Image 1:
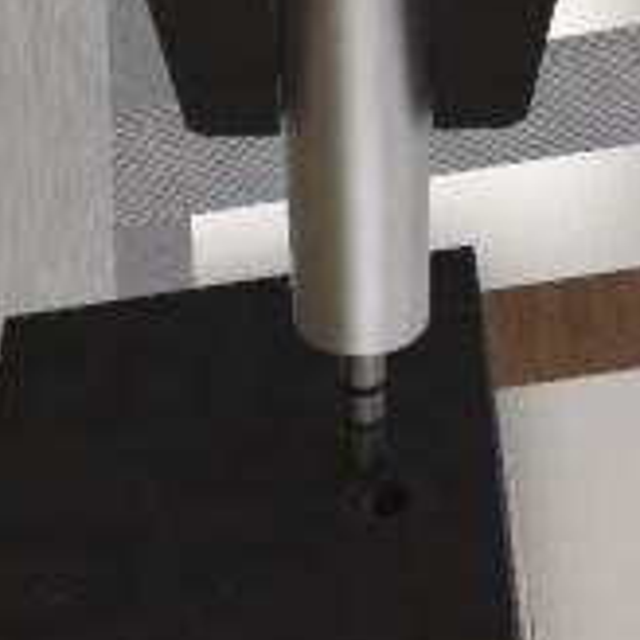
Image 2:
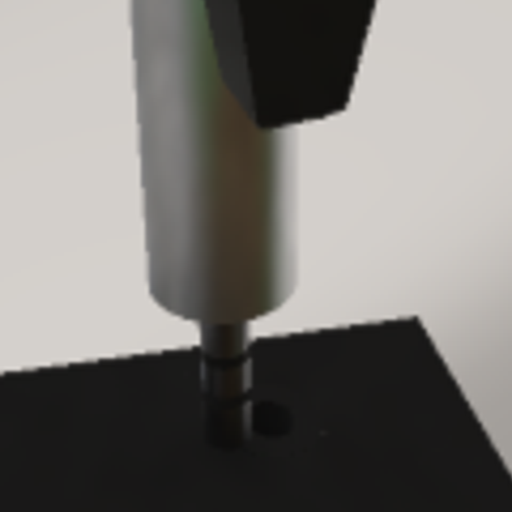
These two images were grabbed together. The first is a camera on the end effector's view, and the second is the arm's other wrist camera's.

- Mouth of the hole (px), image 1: (388, 498)
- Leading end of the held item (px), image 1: (364, 462)
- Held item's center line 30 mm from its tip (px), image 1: (356, 120)
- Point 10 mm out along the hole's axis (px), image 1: (368, 408)
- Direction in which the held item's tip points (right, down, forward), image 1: [0.03, 0.70, 0.72]
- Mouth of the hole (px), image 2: (269, 419)
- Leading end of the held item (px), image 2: (227, 440)
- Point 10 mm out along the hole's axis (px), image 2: (291, 318)
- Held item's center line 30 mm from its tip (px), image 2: (215, 64)
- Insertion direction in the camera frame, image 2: [-0.13, 0.62, 0.78]
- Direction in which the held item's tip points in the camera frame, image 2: [0.03, 0.70, 0.72]
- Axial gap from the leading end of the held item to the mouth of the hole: 0.4 mm
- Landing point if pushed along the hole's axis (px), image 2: (227, 443)
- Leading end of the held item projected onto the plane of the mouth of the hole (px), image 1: (365, 465)
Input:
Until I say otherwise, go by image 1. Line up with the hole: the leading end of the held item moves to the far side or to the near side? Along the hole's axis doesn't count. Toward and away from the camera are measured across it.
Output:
Near side
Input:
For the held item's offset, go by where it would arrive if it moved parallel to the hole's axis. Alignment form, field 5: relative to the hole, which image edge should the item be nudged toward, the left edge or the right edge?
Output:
Right edge
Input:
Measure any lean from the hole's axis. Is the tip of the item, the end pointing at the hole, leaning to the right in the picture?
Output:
No
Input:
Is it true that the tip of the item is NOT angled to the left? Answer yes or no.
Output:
no
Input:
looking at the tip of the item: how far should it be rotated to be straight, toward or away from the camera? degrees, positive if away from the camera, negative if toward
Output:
+6°
